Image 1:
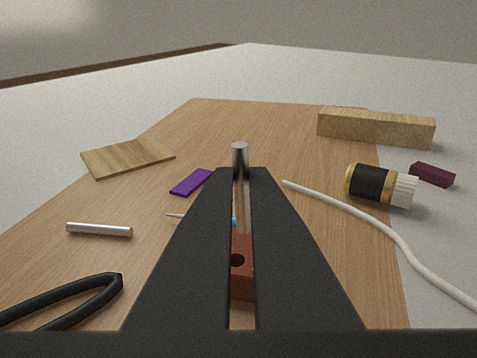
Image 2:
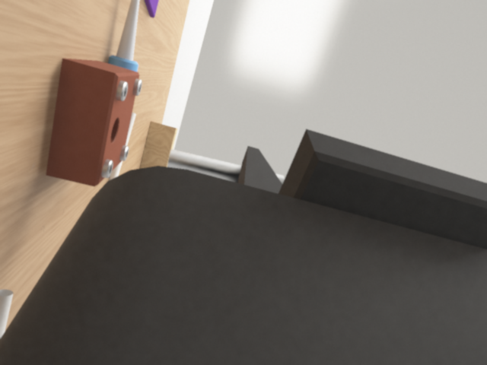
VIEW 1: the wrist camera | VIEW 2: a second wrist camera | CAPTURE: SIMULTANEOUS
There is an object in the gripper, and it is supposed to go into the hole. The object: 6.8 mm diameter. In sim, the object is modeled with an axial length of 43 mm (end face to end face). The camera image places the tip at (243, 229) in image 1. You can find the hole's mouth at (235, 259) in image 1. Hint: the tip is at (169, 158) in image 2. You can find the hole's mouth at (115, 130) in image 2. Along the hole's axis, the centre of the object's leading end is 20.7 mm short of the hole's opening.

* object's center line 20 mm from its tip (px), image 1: (242, 193)
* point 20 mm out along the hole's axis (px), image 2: (170, 145)
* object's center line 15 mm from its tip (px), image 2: (209, 167)
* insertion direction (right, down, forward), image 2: [-0.96, -0.24, -0.15]
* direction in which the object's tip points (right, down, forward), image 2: [-0.96, -0.22, -0.15]
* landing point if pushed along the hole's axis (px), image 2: (112, 143)
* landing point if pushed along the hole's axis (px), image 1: (244, 262)

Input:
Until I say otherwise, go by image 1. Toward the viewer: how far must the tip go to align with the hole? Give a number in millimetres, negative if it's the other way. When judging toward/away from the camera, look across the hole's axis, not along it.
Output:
-2

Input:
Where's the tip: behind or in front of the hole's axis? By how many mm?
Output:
2 mm in front

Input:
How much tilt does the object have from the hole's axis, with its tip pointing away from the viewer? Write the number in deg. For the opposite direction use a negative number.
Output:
-0.5

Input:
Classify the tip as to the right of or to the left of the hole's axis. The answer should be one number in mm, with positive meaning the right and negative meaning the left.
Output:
+4

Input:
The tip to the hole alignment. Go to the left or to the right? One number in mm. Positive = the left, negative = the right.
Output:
+4

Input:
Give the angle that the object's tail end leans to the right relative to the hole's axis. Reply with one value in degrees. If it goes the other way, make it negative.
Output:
-1.2

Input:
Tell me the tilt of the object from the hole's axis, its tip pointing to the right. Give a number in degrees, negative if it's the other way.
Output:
+1.2
